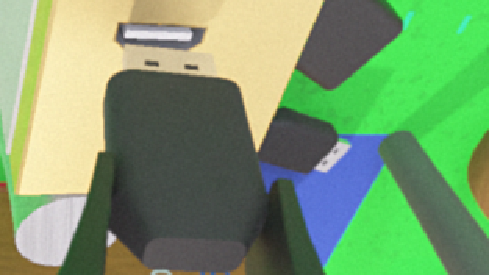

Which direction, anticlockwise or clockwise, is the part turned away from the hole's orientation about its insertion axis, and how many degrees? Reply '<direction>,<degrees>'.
anticlockwise,3
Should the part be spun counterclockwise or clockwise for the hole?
Clockwise
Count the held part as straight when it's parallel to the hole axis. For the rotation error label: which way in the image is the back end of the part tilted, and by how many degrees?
Left, 8°
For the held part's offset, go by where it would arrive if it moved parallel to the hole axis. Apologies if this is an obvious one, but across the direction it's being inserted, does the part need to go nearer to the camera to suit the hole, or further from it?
nearer
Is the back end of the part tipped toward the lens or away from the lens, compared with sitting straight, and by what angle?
Toward the lens, 5°
